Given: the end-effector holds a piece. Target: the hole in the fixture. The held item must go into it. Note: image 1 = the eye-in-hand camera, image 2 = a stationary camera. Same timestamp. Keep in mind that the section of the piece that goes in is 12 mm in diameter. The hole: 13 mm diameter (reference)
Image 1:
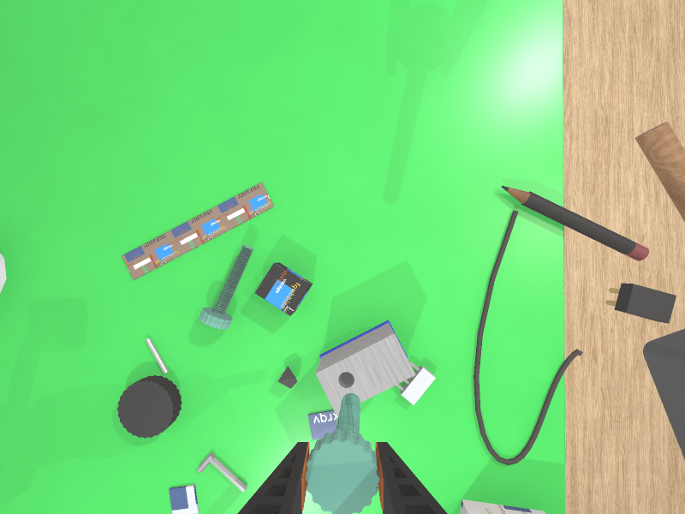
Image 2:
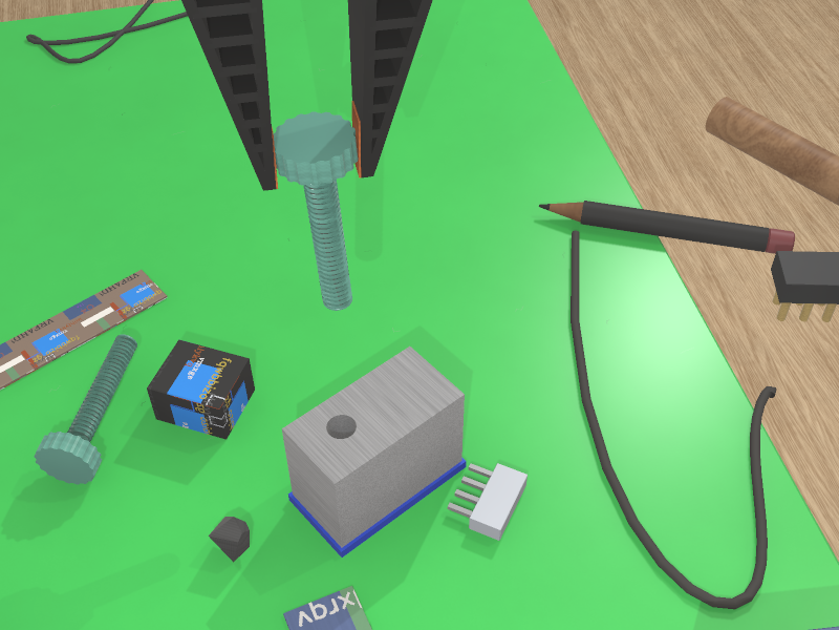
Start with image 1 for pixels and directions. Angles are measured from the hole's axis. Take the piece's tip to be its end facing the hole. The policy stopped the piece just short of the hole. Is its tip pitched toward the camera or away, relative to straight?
Its tip is pitched away from the camera.
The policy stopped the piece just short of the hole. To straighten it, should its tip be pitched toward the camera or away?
Its tip should be pitched toward the camera.
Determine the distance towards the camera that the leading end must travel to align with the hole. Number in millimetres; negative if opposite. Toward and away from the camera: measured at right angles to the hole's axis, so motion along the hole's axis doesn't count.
-9
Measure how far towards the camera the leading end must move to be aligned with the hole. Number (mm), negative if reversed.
-9
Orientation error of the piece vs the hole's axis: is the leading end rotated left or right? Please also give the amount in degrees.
right, 2°
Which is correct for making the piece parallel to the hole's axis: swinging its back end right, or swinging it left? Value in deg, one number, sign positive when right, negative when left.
2
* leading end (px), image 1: [351, 402]
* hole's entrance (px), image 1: [346, 380]
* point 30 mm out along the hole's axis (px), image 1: [345, 393]
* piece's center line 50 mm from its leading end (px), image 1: [346, 441]
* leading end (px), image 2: [337, 300]
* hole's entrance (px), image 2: [341, 426]
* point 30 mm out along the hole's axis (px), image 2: [337, 382]
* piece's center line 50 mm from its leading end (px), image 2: [322, 202]
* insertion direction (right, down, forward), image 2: [0.01, 0.68, 0.74]
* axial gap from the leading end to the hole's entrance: 68 mm
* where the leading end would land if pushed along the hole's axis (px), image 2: [347, 408]
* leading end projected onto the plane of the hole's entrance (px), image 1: [351, 368]
